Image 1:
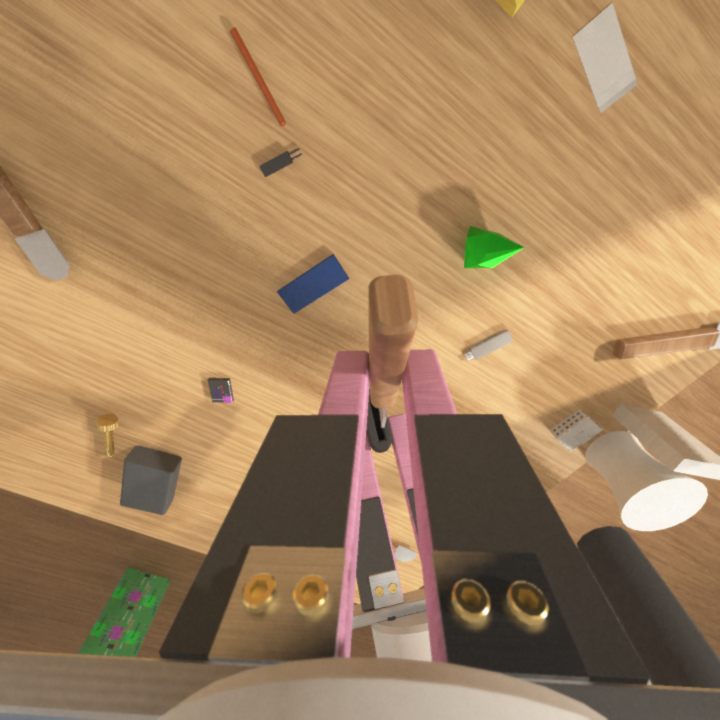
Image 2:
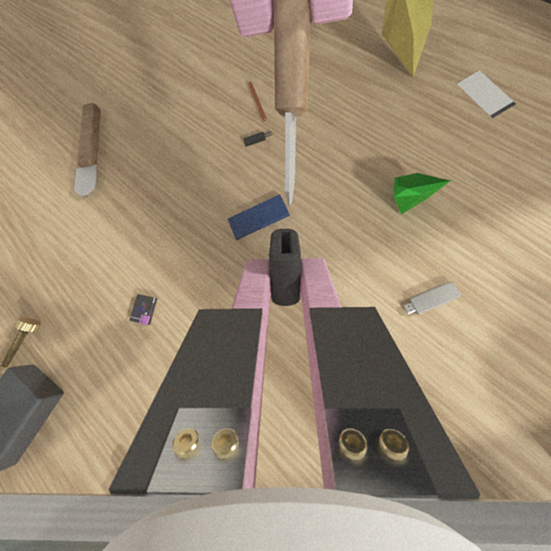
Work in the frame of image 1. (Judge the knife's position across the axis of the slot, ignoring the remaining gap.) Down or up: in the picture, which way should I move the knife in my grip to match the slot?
down

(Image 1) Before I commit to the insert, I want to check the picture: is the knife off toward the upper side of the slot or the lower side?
It's off toward the upper side in the picture.

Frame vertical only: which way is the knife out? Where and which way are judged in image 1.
Toward the top

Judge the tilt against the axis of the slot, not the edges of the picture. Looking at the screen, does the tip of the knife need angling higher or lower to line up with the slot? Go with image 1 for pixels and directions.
Higher

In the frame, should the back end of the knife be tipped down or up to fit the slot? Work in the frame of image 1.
down

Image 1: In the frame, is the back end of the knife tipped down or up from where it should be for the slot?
up

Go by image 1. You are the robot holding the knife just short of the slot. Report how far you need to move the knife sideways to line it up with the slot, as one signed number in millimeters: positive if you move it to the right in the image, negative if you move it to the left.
-1.9 mm

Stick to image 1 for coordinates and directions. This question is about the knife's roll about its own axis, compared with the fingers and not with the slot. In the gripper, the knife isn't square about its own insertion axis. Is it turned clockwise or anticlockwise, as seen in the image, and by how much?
anticlockwise, 5.4°

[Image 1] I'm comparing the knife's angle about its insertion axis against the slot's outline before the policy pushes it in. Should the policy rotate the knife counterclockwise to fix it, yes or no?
Yes.

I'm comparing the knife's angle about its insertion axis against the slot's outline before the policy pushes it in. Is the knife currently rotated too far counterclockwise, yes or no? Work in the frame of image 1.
No.
